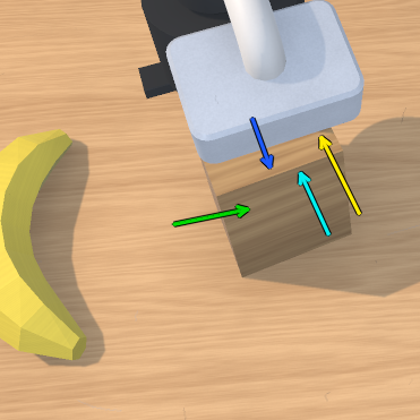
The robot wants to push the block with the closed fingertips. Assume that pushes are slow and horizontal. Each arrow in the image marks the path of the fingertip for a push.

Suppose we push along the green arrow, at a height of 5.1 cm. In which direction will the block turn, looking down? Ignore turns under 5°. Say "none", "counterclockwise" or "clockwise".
counterclockwise

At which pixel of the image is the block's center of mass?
(273, 176)

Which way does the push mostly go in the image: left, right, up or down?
right
